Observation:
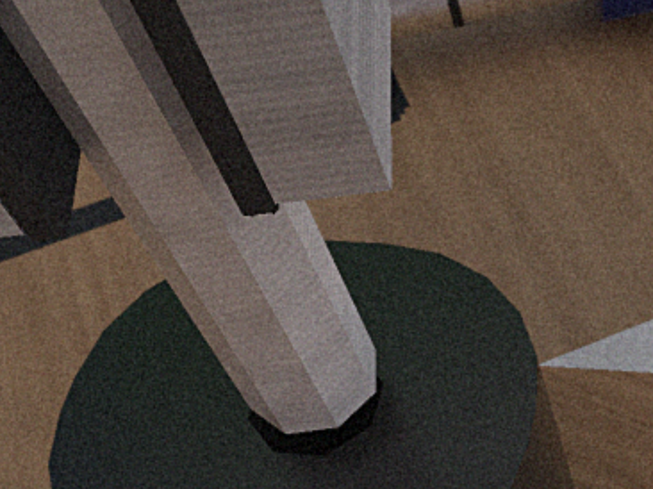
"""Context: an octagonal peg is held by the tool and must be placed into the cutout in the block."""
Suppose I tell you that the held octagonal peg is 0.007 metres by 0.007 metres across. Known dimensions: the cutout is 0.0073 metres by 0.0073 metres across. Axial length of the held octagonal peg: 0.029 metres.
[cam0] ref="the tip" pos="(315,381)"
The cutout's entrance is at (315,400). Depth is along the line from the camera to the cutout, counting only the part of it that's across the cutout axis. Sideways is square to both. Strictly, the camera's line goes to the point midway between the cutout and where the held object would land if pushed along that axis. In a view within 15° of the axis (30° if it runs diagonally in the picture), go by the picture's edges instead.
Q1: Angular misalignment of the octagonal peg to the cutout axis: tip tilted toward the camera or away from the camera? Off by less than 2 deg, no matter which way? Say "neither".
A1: neither

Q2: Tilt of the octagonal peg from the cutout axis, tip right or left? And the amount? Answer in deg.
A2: right, 0.3 deg
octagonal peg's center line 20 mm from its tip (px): (161,107)
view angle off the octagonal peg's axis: 40.7 deg
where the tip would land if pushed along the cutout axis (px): (325,400)
